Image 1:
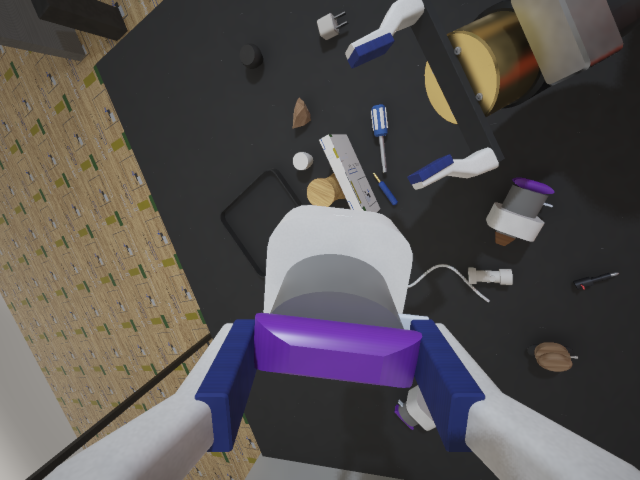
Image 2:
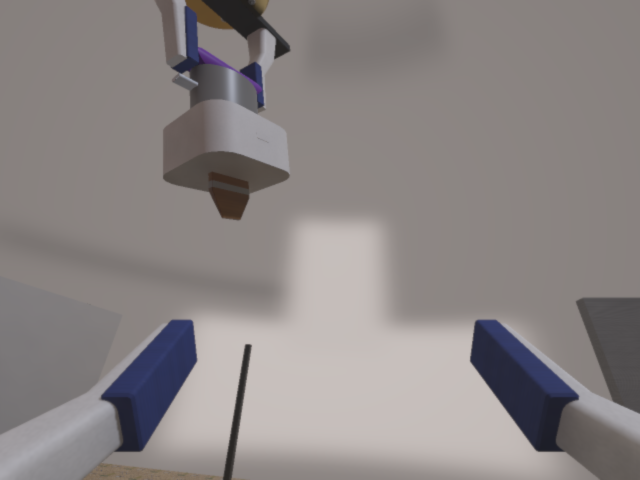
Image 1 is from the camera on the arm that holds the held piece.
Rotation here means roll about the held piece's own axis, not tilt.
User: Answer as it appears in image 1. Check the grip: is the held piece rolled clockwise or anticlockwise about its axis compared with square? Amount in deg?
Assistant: 6° clockwise
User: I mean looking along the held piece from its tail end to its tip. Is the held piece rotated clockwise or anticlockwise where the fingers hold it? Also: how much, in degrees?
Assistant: 6° clockwise
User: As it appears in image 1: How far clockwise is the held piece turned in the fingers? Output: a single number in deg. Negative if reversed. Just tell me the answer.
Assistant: 6
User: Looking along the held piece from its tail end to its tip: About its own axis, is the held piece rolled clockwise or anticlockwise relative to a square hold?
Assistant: Clockwise
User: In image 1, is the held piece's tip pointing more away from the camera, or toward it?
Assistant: Away
